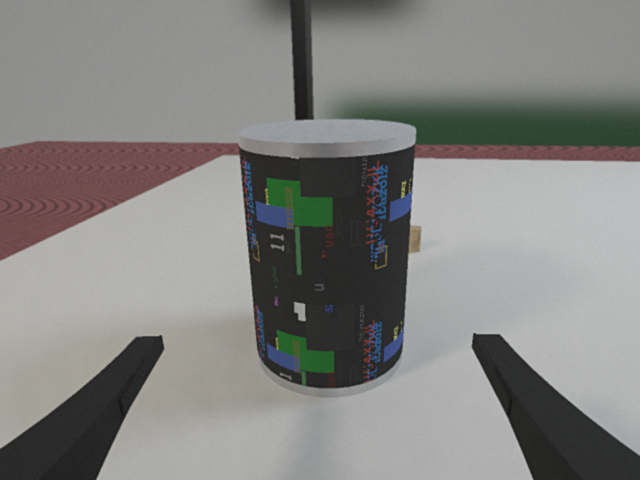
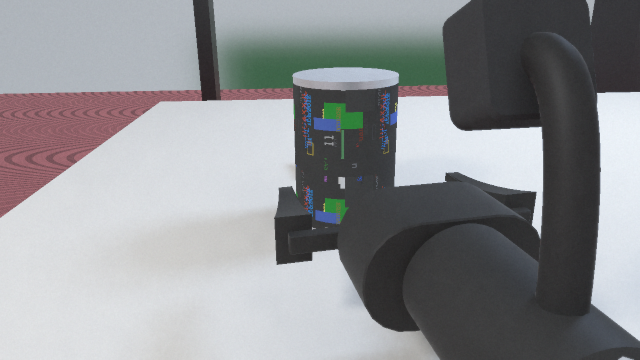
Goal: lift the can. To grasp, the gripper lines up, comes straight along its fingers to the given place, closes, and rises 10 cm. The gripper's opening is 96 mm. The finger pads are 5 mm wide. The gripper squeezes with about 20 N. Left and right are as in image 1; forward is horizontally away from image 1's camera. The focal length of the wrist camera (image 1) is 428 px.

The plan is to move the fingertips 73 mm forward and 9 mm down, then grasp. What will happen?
It's held firmly, and lifts cleanly.

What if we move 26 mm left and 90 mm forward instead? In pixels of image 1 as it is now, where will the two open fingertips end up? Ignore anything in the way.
[173, 237] and [362, 235]

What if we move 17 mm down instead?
[171, 385] and [466, 384]
